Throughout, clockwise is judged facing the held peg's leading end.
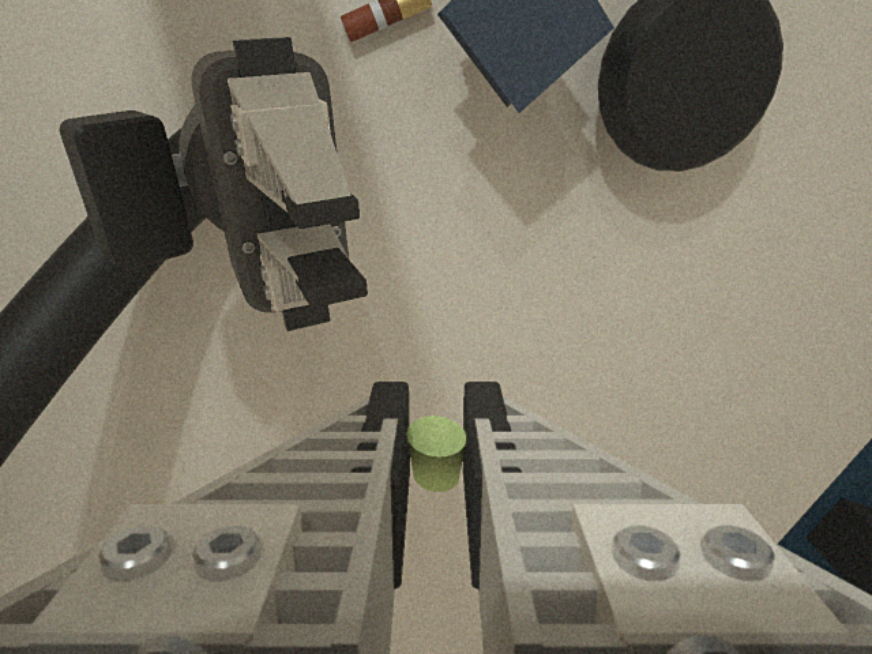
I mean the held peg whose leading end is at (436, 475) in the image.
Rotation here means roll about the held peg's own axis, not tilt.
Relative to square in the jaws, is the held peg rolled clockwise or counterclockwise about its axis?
counterclockwise
